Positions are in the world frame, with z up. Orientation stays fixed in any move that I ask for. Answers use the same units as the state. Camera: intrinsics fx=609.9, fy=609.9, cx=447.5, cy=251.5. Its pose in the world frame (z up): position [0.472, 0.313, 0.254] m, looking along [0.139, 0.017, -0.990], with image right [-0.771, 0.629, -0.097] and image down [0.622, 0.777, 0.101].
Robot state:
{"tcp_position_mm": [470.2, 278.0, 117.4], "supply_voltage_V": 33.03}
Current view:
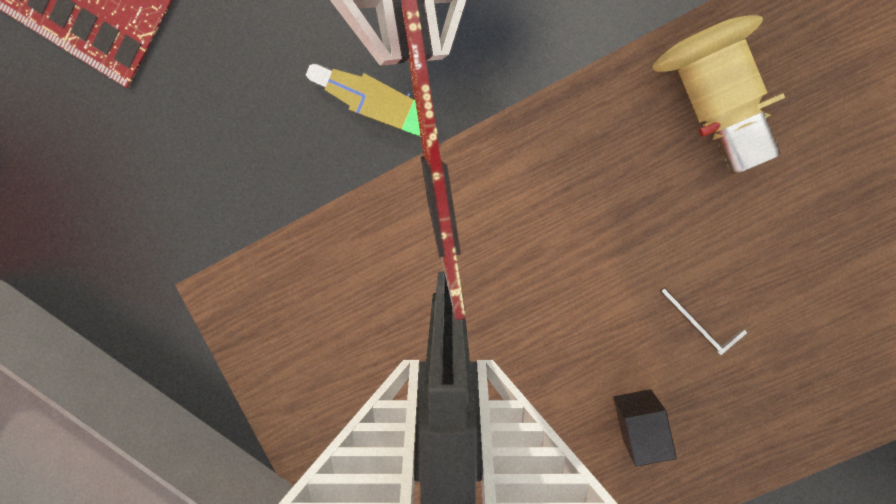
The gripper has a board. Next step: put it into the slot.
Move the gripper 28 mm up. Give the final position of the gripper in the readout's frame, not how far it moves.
[470.2, 278.0, 145.4]

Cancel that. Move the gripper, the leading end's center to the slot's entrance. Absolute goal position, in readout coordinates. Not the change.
[477.0, 286.5, 115.9]
